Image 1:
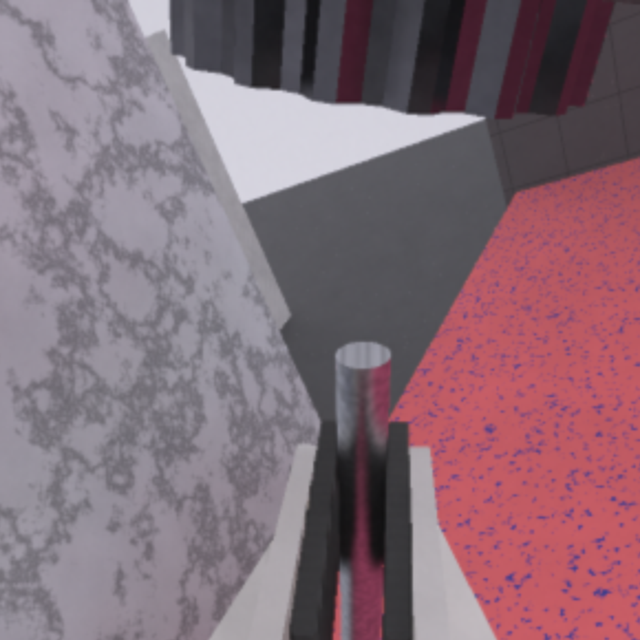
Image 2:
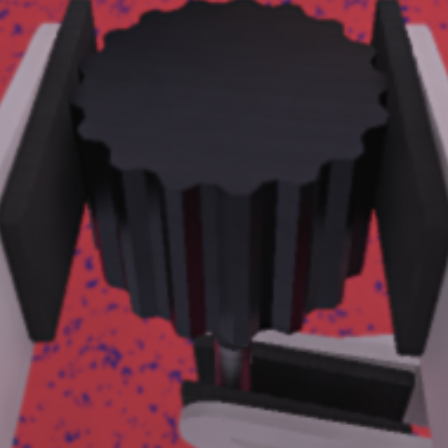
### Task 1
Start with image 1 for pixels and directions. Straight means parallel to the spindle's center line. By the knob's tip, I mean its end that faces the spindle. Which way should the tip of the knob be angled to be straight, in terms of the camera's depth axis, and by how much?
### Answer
Away from the camera, 2°

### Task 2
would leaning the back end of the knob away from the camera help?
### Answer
no

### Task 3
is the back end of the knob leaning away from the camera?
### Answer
yes

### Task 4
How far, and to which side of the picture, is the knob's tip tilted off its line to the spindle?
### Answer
8° to the left

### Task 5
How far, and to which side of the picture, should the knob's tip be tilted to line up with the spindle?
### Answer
8° to the right

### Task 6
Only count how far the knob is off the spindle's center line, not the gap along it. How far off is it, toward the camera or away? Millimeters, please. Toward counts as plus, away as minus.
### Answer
-0.6 mm

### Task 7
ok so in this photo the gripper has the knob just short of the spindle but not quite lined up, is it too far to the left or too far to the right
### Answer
too far to the right

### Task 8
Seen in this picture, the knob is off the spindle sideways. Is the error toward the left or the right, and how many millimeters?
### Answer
Toward the right, 1.0 mm
